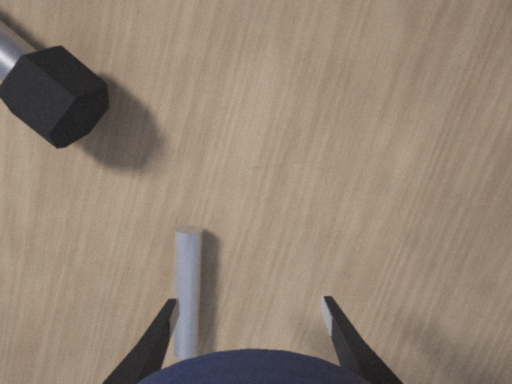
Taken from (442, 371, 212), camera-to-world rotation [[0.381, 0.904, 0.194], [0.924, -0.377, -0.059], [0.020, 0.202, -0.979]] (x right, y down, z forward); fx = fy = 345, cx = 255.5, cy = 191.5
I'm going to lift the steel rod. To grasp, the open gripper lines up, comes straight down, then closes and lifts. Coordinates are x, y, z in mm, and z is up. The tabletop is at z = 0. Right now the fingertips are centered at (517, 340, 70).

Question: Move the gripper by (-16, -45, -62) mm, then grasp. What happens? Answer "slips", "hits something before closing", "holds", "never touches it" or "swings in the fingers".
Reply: holds

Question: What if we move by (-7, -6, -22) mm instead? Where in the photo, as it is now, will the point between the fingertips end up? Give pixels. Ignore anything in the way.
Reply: (233, 275)

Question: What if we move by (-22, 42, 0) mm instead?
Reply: (320, 226)
